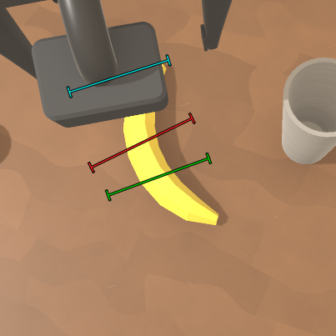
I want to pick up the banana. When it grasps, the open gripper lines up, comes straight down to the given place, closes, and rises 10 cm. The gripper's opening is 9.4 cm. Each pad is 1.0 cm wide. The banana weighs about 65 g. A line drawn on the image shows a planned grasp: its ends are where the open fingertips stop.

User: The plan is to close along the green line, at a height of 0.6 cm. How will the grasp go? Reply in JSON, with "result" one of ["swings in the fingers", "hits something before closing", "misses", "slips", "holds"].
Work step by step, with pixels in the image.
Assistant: Open fingertips: (108, 195) and (208, 158)
Way in: clear.
The fingers overlap it by 1.8 cm from their tips.
Width at the pads: 3.0 cm
Once gripped, the pads press on it about 10° from head-on.
Weight: about 65 g
Center of mass: (154, 148), 2.4 cm horizontally from the middle of where it's gripped
The pads can hold that.
Answer: {"result": "holds"}
